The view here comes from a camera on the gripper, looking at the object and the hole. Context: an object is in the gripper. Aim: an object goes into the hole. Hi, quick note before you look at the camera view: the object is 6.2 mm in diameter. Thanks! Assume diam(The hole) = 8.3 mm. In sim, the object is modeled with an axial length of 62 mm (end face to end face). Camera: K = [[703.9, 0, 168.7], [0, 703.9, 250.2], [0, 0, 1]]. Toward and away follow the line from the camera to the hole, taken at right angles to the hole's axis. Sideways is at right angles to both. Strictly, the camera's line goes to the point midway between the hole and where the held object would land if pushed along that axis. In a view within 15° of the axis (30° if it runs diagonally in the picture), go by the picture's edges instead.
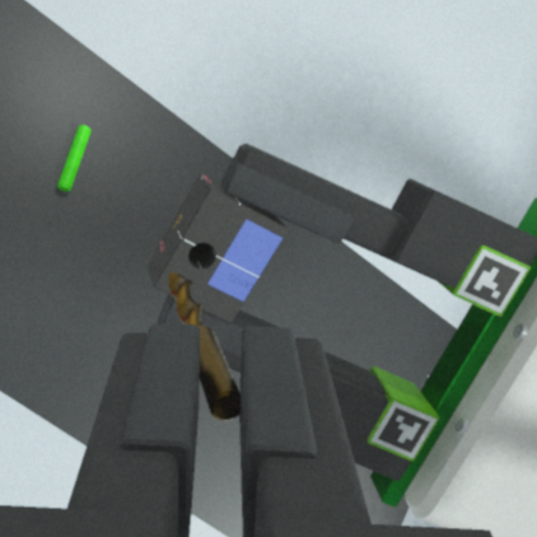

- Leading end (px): (179, 279)
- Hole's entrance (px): (202, 256)
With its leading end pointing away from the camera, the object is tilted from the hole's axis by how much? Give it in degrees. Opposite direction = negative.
0
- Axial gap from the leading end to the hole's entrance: 24 mm
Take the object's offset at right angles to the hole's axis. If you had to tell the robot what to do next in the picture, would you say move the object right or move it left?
I'd say move it right.
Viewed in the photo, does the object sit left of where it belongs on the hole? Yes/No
Yes
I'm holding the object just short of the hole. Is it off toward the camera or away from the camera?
It's off toward the camera.
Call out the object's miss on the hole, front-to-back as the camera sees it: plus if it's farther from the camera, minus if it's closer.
-6 mm
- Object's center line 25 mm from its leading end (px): (194, 319)
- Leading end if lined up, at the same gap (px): (217, 286)
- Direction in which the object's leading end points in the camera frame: [-0.12, -0.32, 0.94]
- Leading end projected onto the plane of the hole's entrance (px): (167, 249)
